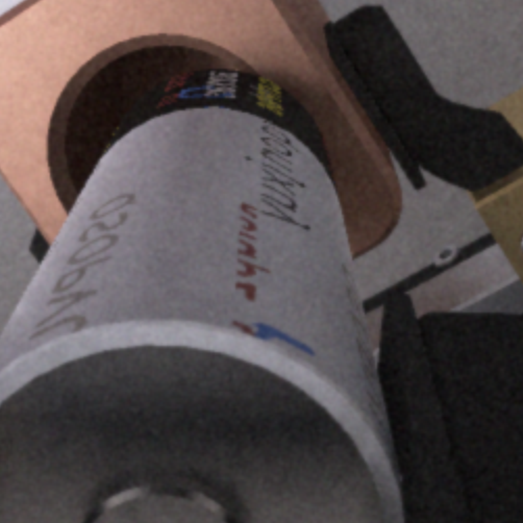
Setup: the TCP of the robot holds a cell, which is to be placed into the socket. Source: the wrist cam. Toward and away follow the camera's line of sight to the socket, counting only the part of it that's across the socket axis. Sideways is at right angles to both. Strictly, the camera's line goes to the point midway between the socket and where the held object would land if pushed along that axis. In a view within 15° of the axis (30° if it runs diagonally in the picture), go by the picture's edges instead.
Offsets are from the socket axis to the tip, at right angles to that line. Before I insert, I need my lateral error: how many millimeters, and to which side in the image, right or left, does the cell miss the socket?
6.4 mm, right

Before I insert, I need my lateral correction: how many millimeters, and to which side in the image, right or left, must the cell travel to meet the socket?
6.4 mm, left

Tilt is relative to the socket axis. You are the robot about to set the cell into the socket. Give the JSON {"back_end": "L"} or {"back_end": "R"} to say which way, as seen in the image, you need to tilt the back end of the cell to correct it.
{"back_end": "L"}

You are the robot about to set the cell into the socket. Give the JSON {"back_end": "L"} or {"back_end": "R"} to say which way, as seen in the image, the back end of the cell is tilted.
{"back_end": "R"}
